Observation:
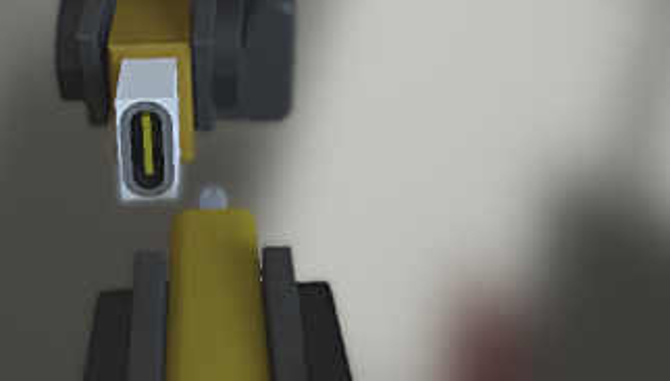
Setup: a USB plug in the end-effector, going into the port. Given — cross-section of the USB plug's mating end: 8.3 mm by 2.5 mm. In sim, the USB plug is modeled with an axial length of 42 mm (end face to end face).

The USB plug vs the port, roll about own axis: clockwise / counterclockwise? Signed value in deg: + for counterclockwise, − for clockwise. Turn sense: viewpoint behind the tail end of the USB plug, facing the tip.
0
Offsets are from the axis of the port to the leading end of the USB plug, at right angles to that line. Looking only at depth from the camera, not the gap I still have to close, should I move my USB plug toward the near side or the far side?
Toward the near side.
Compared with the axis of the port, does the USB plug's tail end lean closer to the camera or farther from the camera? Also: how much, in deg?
0 degrees
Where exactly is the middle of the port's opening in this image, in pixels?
(147, 150)
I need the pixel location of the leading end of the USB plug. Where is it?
(213, 221)
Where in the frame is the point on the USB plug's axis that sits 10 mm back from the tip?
(215, 296)
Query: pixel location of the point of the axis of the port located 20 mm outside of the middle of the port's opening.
(132, 301)
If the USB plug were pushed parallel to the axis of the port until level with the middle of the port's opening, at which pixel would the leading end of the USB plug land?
(213, 203)
